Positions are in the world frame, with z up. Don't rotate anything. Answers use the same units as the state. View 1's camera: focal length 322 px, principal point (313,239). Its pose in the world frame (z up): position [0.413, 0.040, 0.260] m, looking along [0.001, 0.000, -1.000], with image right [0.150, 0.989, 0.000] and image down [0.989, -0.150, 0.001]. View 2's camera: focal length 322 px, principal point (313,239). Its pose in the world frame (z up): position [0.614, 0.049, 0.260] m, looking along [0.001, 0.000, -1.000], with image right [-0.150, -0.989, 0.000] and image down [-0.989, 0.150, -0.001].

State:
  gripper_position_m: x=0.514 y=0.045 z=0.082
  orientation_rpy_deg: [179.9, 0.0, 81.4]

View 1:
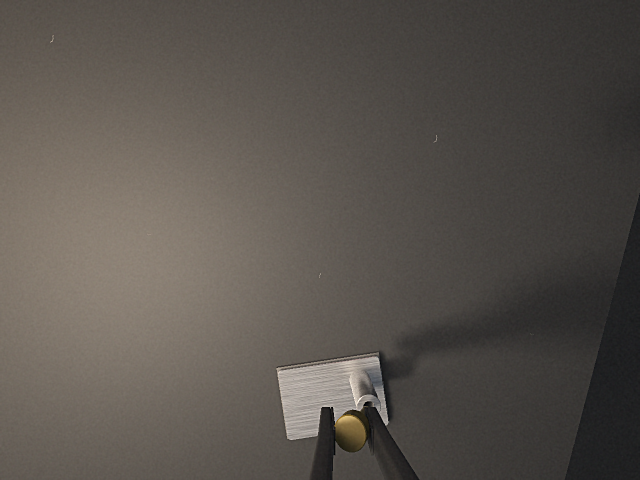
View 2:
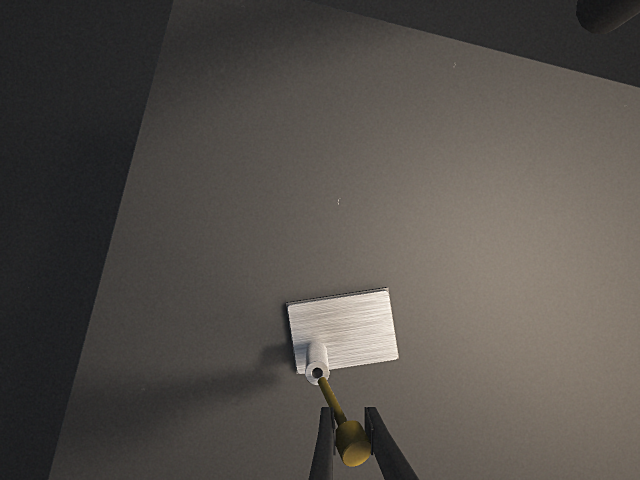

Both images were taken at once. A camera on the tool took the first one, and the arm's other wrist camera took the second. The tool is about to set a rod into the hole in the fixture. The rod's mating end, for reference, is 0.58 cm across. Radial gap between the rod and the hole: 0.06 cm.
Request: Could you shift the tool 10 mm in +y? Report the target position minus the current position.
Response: x=0.000 y=0.010 z=0.000
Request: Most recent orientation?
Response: [179.9, 0.0, 81.4]
